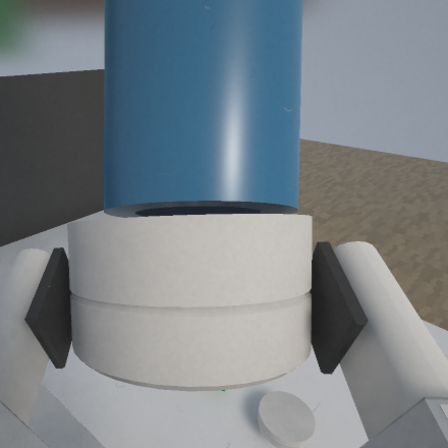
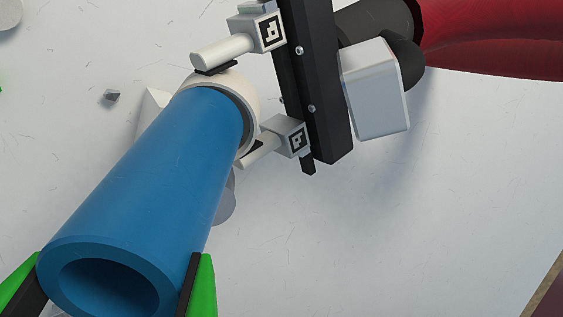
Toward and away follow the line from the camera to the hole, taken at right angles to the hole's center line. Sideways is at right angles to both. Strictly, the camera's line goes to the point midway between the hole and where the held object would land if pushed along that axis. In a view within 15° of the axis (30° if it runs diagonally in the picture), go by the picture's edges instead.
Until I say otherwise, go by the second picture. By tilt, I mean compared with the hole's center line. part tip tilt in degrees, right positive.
3
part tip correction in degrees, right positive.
-3
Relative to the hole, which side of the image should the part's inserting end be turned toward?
Left
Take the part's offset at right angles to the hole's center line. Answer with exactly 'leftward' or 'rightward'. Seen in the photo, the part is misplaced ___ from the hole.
leftward
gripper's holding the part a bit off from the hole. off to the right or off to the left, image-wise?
to the left
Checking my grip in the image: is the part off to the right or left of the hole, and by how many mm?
Left, 3.2 mm
